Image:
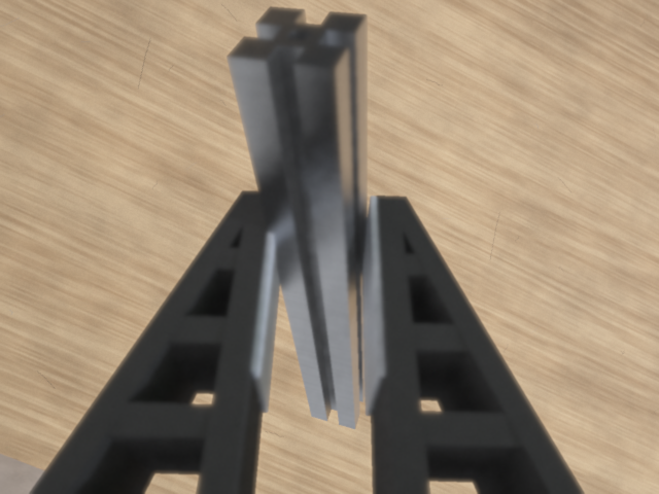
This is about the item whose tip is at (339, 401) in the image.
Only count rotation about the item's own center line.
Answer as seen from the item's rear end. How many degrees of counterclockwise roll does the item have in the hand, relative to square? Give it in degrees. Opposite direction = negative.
-17

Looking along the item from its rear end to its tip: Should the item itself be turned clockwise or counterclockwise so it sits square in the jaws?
Counterclockwise

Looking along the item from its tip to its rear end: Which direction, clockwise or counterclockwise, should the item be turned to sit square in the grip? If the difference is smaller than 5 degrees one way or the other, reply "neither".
Clockwise

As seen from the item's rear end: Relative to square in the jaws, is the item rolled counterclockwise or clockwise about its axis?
Clockwise
